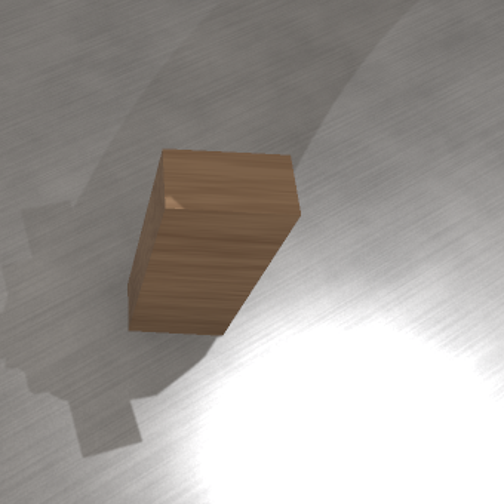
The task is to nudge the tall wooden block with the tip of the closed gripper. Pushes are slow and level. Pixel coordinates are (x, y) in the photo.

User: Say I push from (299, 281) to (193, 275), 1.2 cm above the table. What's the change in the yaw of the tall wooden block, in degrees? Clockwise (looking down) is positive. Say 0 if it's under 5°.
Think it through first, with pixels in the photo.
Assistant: In the photo, it goes mostly left.
The center of mass is at (197, 256). Projected to the push's height, it's at (180, 294).
The push's line passes above the center of mass.
Pushing left, above the center of mass, turns it counterclockwise.
Answer: -21
